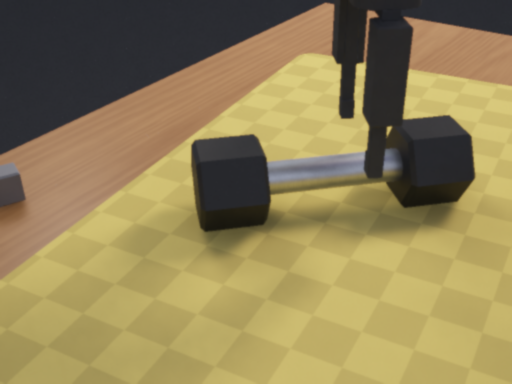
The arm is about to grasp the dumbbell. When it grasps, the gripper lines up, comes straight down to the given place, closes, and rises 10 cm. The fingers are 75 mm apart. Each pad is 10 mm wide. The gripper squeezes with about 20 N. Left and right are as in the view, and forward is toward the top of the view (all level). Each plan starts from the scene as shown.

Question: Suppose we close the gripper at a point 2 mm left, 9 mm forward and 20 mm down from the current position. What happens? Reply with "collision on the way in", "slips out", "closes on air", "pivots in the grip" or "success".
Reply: slips out

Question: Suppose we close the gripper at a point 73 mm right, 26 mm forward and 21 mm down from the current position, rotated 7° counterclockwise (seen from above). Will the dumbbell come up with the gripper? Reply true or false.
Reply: false
